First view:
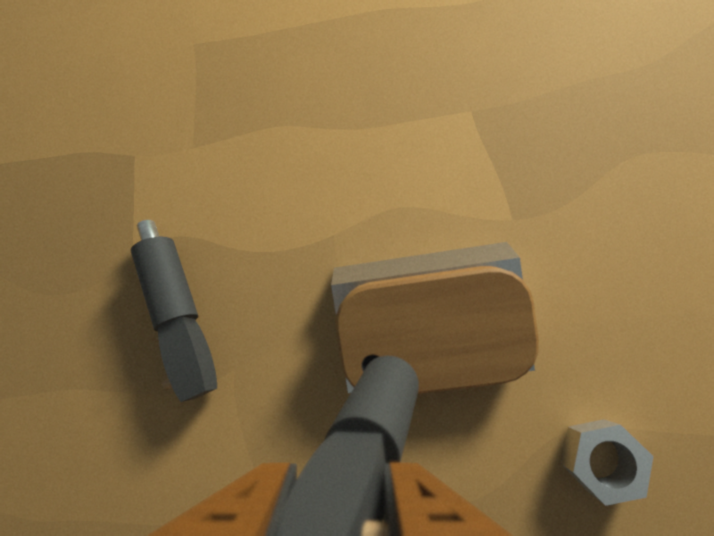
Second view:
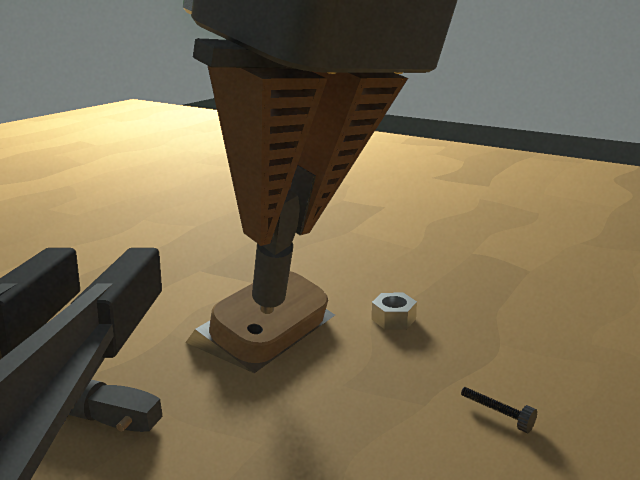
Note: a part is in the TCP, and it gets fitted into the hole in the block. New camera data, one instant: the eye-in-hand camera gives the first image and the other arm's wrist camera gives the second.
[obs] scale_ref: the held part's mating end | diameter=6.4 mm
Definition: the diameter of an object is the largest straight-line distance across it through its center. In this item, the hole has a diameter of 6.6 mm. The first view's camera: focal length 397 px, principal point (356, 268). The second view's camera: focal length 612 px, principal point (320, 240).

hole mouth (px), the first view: (372, 365)
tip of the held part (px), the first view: (396, 367)
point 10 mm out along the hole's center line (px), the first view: (371, 376)
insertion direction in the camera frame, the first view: [0.08, -0.06, 0.99]
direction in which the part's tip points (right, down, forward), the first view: [0.26, -0.16, 0.95]
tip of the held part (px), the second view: (267, 308)
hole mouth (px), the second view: (255, 329)
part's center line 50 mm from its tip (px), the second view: (277, 227)
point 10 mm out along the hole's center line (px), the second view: (258, 311)
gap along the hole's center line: 7.4 mm
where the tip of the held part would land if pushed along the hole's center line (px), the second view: (264, 321)
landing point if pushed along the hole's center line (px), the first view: (396, 360)
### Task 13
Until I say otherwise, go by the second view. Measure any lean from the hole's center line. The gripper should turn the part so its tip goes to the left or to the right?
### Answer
So the tip goes to the left.
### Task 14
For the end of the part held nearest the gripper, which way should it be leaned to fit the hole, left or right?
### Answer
right
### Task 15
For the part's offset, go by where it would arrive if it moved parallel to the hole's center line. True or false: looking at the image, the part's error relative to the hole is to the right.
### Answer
True
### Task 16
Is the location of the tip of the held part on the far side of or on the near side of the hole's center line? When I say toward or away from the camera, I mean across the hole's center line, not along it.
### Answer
far side
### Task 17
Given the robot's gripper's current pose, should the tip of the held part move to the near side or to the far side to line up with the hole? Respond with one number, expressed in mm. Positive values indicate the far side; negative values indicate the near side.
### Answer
-6.4
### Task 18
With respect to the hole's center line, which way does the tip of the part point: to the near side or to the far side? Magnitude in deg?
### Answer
far side, 11 deg
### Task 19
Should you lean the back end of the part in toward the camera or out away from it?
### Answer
away
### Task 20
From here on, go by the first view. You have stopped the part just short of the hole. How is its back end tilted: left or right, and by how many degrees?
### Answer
Left, 10°
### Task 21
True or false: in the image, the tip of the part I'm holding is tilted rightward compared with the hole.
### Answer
True
